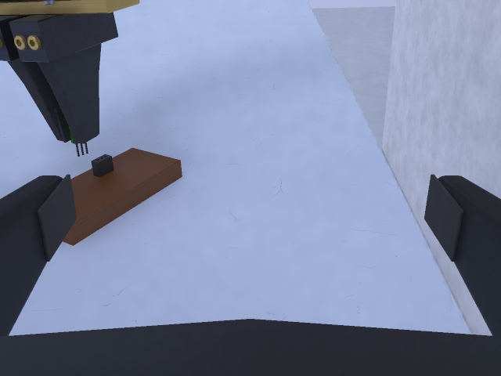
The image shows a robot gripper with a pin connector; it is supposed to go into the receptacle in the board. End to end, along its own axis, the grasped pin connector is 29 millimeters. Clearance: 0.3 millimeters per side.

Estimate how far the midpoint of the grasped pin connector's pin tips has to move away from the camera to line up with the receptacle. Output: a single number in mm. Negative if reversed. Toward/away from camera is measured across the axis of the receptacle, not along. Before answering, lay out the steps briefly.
Lower end at [83, 154], receptacle at [101, 158]
Gap along the axis ≈ 0.7 mm
Pushed straight in, it lands at [83, 156]
Its miss has a component of 4.7 px farther from the camera
Scale that way ≈ 0.77 px/mm
Offset = 4.7 / 0.77 = 6.1 mm
Final answer: -6.1

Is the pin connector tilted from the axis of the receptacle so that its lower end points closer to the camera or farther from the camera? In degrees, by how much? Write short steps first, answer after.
If it were straight, the pin connector would be seen about 67° from end-on
It's seen about 69° from end-on
Its tail end leans 69 - 67 = 2° farther from the camera, so its lower end points closer to the camera
Final answer: closer, 2°

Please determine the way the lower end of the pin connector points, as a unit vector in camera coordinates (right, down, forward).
[0.02, 0.90, 0.44]
